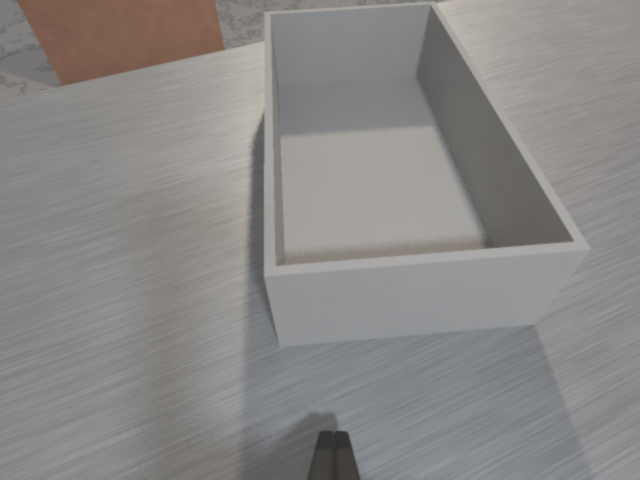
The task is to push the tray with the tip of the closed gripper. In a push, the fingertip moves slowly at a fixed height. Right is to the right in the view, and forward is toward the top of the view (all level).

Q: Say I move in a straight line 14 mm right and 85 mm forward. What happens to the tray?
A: It slides along with almost no turn.

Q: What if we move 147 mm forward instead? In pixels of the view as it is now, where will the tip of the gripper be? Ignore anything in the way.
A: [328, 163]

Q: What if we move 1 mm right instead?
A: [336, 435]
